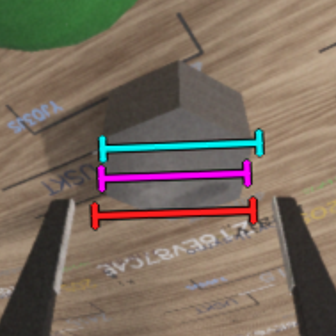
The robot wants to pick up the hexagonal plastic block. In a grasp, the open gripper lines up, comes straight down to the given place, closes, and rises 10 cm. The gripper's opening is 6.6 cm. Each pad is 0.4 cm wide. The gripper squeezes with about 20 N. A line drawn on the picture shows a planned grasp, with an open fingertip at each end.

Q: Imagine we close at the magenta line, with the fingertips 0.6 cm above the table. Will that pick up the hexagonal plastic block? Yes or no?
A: No
